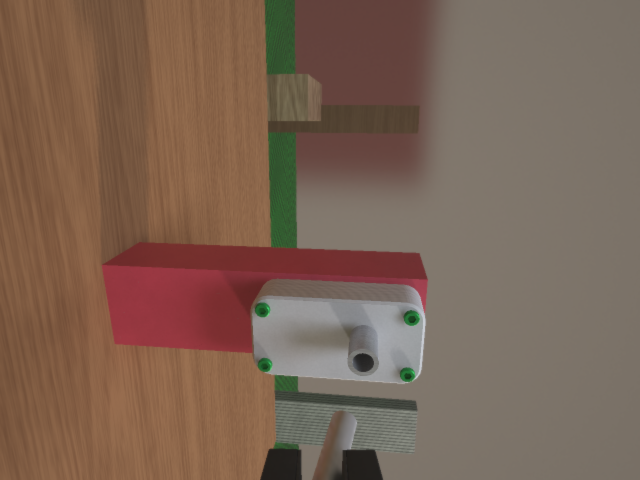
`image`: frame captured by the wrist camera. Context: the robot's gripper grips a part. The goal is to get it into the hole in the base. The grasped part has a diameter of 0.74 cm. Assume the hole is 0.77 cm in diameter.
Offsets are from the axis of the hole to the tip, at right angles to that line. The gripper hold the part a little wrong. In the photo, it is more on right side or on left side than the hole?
Left side
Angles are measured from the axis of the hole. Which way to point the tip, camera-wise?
Away from the camera.
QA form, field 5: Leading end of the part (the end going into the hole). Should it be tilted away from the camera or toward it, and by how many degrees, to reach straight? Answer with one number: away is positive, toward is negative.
6°
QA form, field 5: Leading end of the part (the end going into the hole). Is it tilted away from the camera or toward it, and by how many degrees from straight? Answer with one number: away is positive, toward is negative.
-6°
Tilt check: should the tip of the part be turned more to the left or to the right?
left
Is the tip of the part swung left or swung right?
It's swung right.
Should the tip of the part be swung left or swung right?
It should be swung left.
